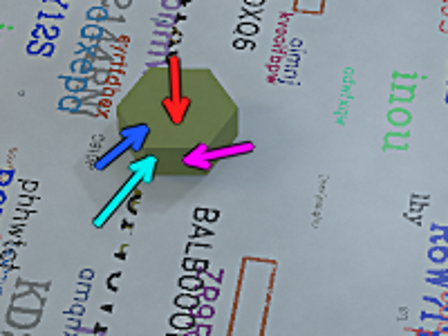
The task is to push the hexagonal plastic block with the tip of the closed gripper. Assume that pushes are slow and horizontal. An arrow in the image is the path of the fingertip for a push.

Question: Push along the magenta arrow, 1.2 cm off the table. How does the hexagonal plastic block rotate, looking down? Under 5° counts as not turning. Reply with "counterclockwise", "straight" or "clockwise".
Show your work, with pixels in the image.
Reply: The push goes from (249, 146) to (187, 160).
In the image, it goes mostly left.
The center of mass is at (177, 121).
The push's line passes below the center of mass.
Pushing left, below the center of mass, turns it clockwise.
Answer: clockwise
